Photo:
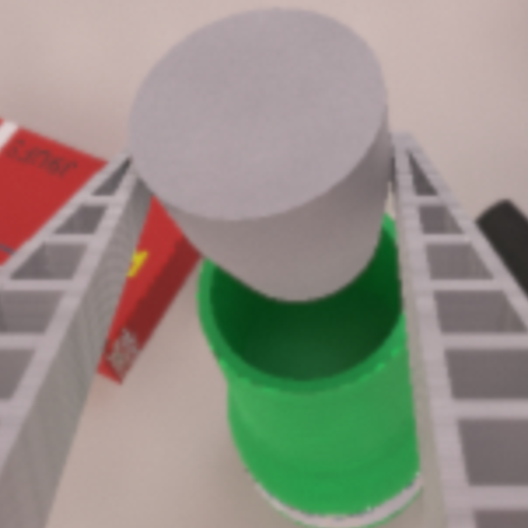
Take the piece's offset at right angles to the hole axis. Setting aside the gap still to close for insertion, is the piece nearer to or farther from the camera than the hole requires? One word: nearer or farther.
farther

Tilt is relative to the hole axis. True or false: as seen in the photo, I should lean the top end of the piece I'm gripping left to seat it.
False

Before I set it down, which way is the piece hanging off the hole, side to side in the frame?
Right

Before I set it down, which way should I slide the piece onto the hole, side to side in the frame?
Left
